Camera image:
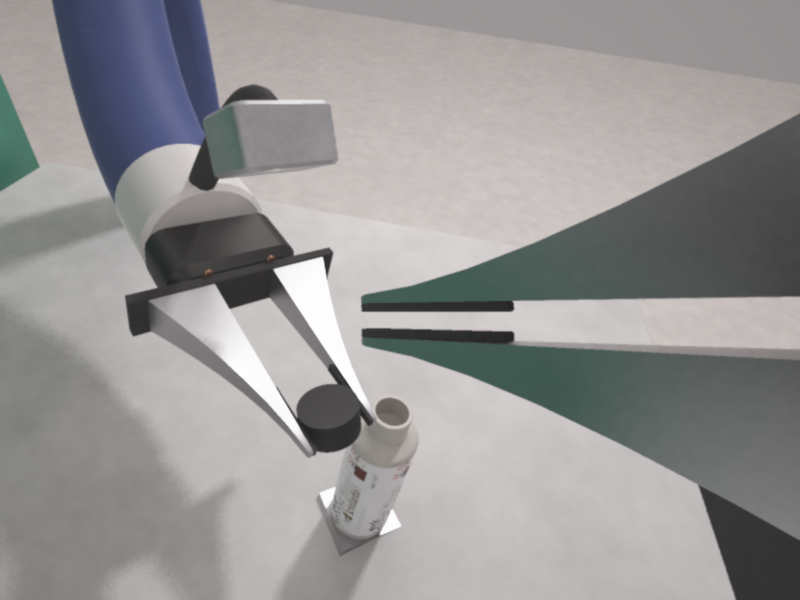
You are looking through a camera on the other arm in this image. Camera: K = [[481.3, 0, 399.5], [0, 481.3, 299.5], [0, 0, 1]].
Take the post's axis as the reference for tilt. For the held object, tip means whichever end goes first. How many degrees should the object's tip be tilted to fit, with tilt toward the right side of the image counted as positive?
-14.4°
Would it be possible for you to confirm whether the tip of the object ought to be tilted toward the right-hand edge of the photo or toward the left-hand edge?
It ought to be tilted toward the left-hand edge.
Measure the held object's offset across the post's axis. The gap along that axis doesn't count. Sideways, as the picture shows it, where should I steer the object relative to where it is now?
Further right
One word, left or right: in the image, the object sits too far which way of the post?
left
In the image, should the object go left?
No
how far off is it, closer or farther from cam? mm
closer, 29.3 mm
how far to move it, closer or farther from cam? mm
farther, 29.3 mm
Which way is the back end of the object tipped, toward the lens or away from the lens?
Away from the lens
